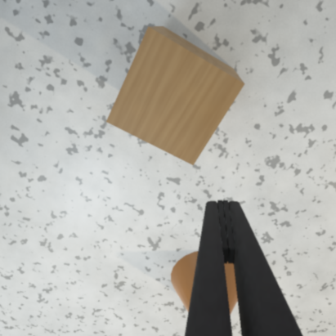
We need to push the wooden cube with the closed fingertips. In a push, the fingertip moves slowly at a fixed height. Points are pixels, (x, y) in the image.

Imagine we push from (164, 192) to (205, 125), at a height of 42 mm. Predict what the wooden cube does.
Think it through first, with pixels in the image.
In the image, it goes mostly up.
The center of mass is at (177, 91). Projected to the push's height, it's at (175, 96).
The push's line passes right of the center of mass.
Pushing up, right of the center of mass, turns it counterclockwise.
Answer: It slides, and turns counterclockwise by about 30° (seen from above).
